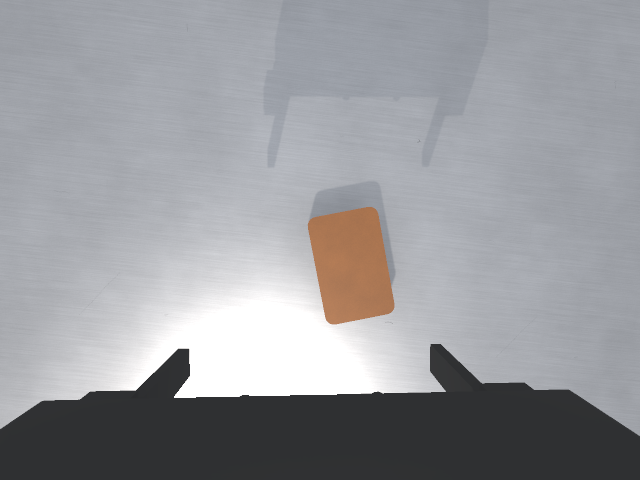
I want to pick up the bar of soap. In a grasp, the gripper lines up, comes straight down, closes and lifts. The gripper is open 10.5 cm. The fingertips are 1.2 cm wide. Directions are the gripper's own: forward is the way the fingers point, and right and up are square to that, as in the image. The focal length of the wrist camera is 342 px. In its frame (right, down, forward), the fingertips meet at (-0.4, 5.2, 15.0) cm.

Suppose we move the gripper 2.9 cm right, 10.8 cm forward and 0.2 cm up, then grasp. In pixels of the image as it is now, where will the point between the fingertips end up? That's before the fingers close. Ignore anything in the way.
(349, 297)

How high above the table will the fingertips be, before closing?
0.9 cm

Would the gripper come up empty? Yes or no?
No

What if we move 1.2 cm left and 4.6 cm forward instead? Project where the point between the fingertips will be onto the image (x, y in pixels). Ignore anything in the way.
(289, 326)

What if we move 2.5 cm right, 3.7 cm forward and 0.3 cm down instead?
(356, 336)

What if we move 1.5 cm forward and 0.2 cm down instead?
(311, 350)

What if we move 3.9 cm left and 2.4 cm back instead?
(204, 387)
